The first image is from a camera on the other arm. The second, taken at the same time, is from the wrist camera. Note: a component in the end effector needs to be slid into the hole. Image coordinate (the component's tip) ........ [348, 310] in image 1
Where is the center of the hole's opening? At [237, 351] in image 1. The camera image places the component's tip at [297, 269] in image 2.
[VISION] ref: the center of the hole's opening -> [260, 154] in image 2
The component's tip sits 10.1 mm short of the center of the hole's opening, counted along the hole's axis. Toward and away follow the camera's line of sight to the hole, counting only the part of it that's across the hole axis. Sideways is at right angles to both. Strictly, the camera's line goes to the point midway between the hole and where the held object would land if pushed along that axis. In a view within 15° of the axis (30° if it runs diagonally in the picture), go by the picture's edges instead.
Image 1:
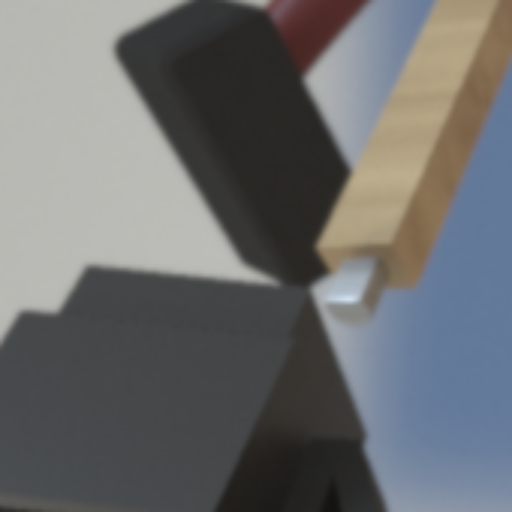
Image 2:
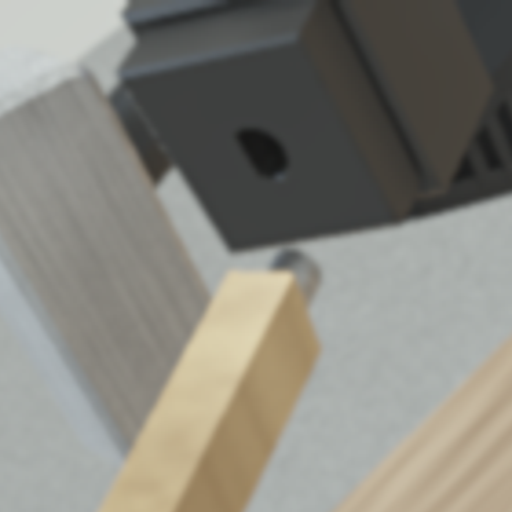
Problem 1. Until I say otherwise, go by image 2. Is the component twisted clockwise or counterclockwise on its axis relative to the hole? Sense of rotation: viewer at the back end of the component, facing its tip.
clockwise
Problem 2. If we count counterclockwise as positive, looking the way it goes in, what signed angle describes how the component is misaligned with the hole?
-11.8°
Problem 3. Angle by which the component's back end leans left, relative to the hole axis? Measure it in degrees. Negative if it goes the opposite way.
-0.1
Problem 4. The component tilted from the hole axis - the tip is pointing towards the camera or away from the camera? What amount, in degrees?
away, 0.3 deg
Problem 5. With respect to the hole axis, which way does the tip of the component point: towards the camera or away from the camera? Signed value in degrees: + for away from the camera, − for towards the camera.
0.3
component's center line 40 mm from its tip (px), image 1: [469, 39]
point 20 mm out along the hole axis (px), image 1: [318, 189]
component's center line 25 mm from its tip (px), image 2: [191, 479]
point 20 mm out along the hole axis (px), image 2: [175, 306]
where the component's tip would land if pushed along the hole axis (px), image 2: [335, 194]
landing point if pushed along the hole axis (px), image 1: [309, 395]
